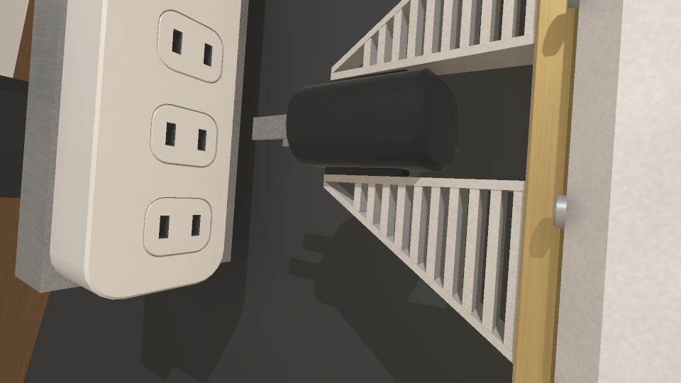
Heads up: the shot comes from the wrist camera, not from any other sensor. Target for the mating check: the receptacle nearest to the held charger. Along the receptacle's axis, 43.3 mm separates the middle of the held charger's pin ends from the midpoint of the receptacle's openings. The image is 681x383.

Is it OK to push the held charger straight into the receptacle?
Yes. It's lined up and straight, so push it straight in.
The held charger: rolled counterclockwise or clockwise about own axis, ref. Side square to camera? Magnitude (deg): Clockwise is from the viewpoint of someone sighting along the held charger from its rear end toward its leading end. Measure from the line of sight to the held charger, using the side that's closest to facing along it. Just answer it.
clockwise, 12.6°
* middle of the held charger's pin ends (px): [269, 133]
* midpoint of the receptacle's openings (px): [187, 137]
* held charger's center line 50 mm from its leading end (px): [430, 124]
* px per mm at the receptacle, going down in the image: 2.7
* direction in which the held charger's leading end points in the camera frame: [-0.82, -0.06, 0.56]
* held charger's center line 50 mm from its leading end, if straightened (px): [430, 124]
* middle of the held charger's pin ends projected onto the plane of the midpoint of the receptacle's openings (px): [187, 137]
